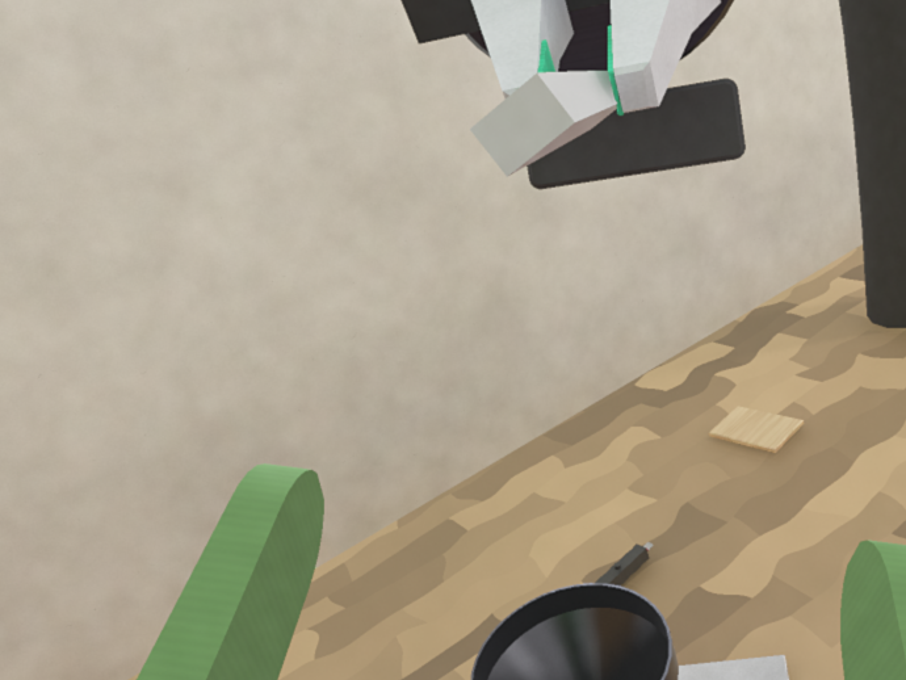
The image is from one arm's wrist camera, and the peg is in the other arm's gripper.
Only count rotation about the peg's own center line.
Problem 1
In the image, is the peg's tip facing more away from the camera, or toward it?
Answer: Toward

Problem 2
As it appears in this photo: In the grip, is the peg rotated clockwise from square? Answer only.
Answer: No

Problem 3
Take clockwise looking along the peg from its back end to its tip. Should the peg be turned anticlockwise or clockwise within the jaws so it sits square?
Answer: Anticlockwise
